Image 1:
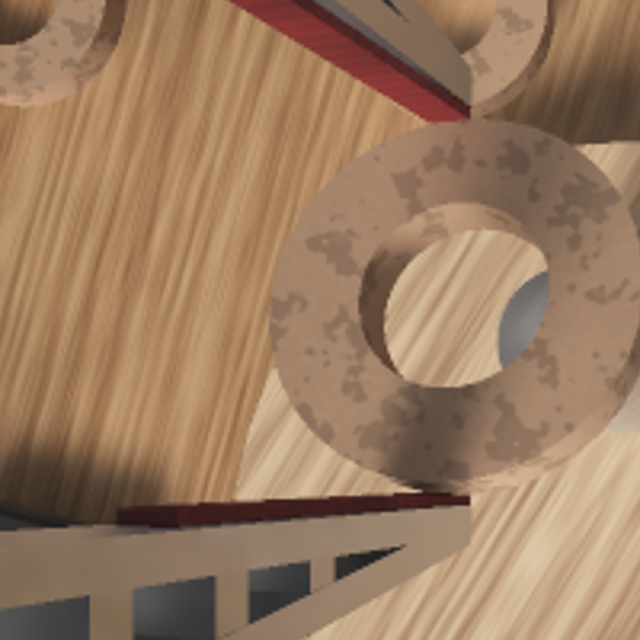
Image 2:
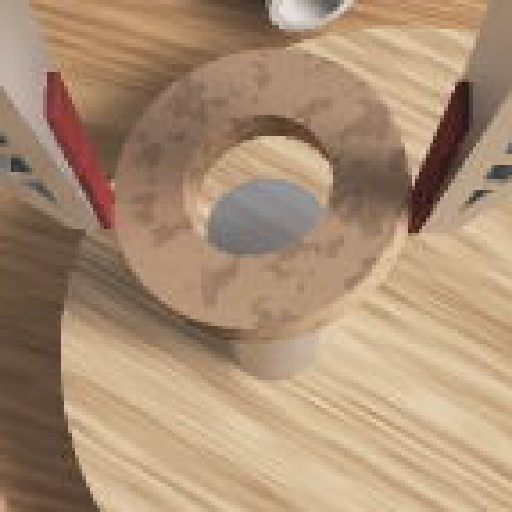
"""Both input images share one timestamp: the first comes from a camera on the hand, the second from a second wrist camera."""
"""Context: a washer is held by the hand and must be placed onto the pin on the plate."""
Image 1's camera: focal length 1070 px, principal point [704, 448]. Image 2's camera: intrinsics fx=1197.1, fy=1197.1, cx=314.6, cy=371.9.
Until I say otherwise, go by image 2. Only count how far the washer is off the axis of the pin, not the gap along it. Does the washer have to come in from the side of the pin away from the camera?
No
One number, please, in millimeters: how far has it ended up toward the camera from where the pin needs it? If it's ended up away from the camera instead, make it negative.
+6 mm
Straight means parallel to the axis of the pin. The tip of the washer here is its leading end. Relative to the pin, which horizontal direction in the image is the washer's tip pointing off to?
Right
